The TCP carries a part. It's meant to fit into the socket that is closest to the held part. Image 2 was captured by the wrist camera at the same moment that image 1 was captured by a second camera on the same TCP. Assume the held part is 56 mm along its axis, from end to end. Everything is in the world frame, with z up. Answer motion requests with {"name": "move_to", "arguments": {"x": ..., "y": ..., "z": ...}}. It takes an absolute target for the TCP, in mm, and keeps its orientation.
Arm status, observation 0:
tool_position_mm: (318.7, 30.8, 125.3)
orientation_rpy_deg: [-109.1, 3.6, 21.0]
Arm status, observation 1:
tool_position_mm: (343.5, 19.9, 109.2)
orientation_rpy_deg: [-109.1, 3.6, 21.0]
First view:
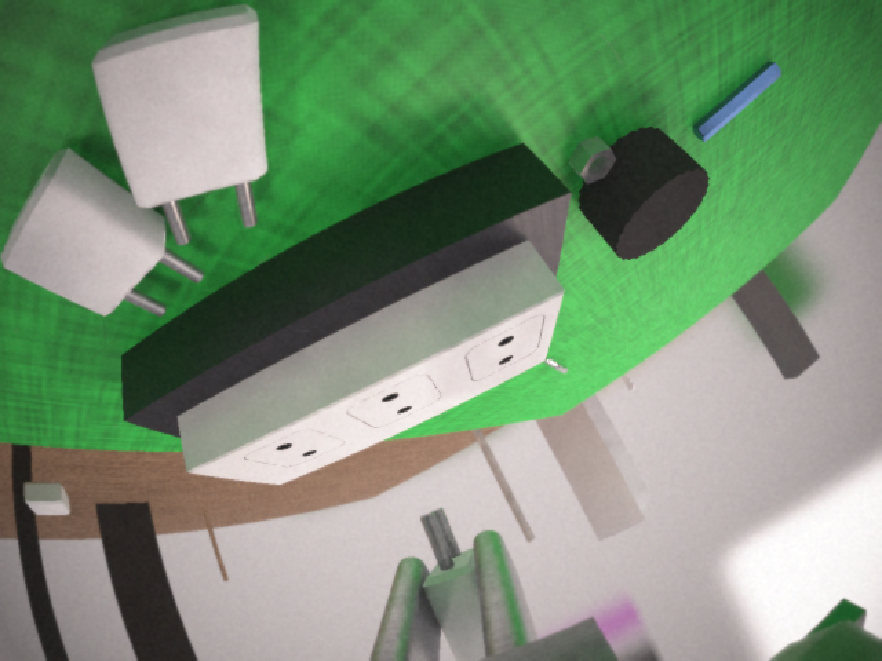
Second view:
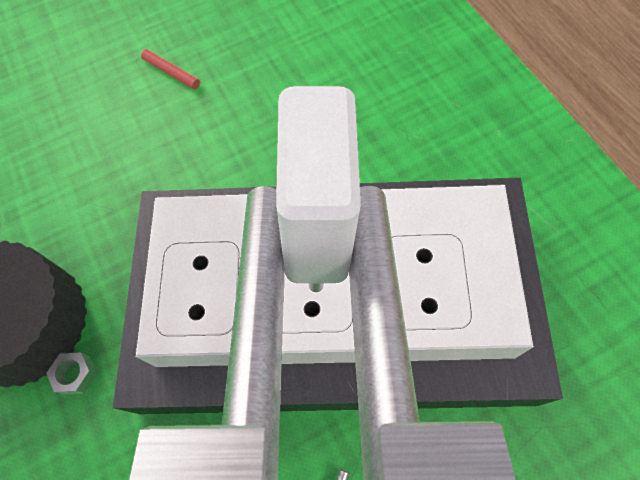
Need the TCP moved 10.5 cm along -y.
{"name": "move_to", "arguments": {"x": 343.5, "y": -85.1, "z": 109.2}}
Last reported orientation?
[-109.1, 3.6, 21.0]
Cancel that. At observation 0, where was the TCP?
(318.7, 30.8, 125.3)
